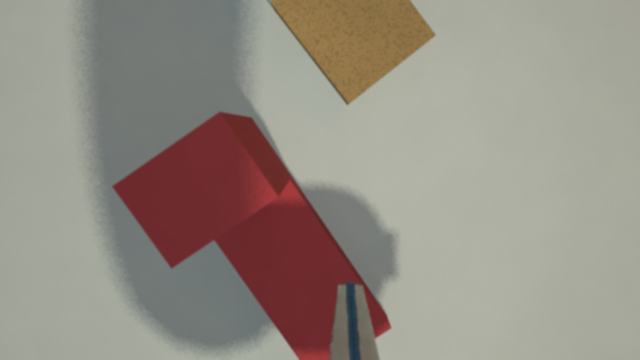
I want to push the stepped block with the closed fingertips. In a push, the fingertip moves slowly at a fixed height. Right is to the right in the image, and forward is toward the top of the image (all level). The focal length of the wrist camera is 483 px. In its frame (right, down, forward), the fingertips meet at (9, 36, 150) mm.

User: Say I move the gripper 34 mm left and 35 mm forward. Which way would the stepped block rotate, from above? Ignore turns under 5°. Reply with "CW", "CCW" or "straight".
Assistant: CCW
